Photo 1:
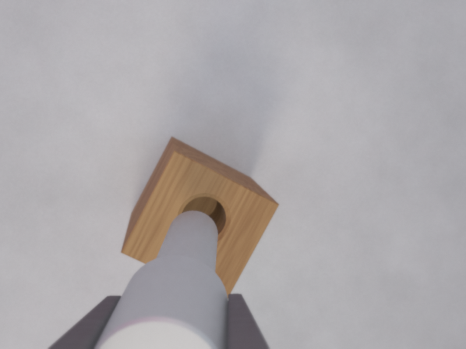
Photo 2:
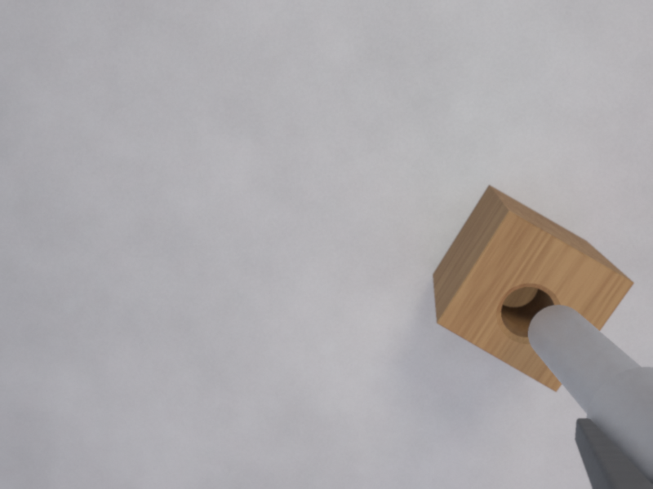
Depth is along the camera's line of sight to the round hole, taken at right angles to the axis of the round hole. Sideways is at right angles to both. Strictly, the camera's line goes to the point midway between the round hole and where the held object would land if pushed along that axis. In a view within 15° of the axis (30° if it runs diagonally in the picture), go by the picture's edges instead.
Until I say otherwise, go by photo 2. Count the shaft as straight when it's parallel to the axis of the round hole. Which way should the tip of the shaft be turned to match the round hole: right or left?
Right
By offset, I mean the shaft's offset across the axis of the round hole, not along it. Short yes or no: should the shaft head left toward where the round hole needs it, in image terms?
Yes
